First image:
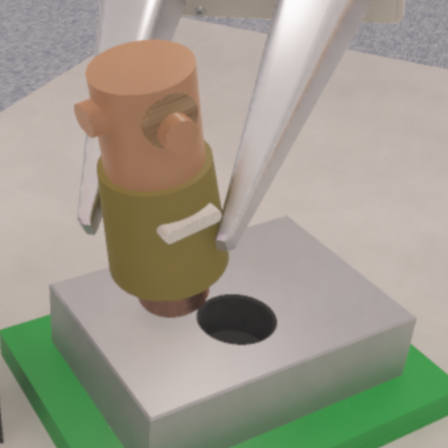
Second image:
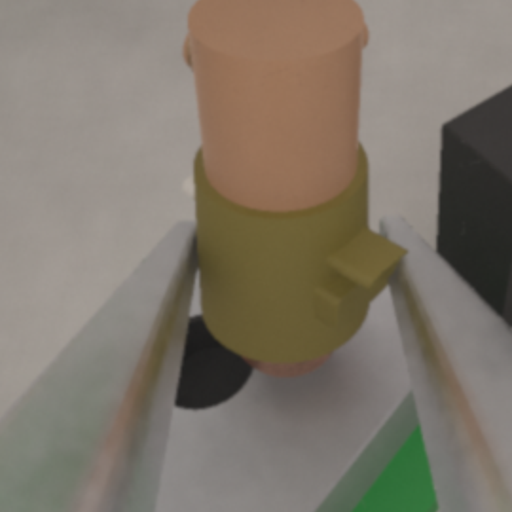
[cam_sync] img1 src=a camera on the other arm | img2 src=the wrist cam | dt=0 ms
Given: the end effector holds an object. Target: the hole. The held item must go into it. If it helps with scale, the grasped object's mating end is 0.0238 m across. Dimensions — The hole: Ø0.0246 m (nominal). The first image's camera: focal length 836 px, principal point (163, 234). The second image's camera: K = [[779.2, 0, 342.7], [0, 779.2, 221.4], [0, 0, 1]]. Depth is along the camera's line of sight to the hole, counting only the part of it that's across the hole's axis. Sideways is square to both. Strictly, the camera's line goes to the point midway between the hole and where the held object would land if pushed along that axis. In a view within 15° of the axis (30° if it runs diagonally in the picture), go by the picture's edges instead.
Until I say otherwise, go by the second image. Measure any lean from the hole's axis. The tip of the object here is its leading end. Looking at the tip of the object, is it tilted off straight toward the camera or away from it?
Toward
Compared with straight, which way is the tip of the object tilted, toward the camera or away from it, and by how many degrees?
Toward the camera, 7°
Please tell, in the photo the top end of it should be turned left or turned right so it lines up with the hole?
left
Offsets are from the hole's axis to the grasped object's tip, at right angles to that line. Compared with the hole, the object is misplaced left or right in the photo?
Right
